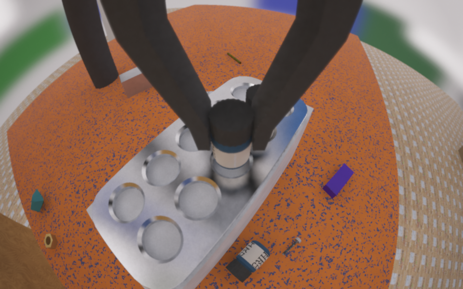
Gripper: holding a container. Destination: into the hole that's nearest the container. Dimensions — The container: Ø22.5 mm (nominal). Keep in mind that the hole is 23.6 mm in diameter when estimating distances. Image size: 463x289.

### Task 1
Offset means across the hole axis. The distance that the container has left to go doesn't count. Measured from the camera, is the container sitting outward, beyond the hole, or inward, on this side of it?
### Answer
Outward
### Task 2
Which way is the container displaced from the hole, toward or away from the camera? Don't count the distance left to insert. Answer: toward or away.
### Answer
away
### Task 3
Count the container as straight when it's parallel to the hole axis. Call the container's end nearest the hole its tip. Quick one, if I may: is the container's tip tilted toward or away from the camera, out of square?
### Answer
Away
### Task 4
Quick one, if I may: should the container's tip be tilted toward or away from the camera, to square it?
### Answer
Toward
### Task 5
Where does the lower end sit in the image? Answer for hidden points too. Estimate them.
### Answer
(231, 154)
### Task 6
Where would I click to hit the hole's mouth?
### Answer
(231, 159)
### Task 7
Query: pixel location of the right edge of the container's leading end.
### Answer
(246, 154)
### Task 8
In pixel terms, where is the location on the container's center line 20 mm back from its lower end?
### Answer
(231, 135)
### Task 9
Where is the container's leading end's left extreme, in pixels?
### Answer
(216, 154)
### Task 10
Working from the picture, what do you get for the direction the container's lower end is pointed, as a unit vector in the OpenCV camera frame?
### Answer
[0.00, 0.56, 0.83]
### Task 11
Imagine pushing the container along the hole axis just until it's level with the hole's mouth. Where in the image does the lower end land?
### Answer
(231, 156)
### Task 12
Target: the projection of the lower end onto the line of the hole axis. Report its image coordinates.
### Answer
(231, 157)
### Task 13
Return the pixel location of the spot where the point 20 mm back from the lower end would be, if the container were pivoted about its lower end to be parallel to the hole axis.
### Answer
(231, 134)
